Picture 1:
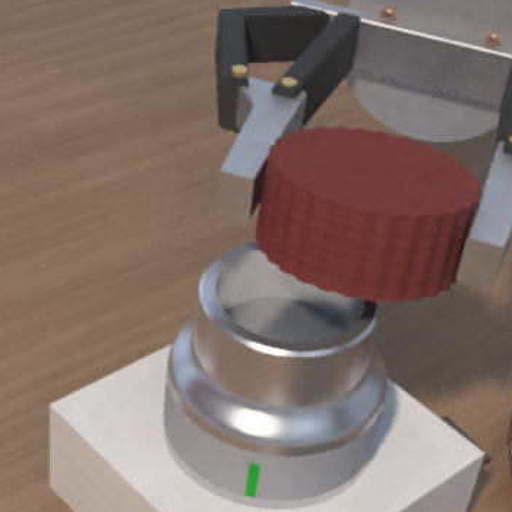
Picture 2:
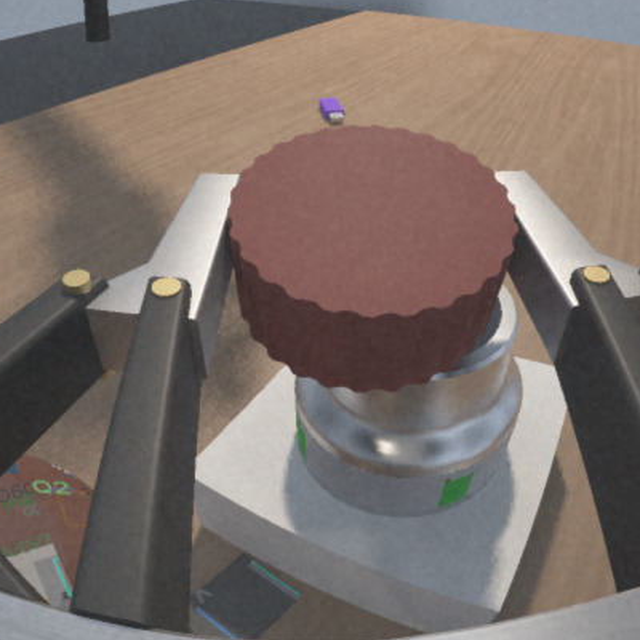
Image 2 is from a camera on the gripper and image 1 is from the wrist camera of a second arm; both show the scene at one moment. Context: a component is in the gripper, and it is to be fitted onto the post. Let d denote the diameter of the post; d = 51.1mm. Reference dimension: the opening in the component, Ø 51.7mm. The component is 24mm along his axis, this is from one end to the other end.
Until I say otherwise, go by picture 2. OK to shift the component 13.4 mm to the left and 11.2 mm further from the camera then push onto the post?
No. That move goes the wrong way. Swing the component's upper end 2.4 degrees to the left and 10.5 degrees further from the camera, pivoting on its bottom. Move the component 13.4 mm to the right and 11.2 mm further from the camera. Then slide it straight on.
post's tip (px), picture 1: x=289, y=293
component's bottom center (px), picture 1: x=357, y=250
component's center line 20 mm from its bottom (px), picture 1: x=371, y=183
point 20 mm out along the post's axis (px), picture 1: x=299, y=235
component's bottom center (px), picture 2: x=366, y=284
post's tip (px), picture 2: x=420, y=304
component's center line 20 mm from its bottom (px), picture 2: x=372, y=218
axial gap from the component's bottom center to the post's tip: 14.2 mm
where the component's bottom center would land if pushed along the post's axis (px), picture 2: x=363, y=329
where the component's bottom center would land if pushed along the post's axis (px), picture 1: x=349, y=289
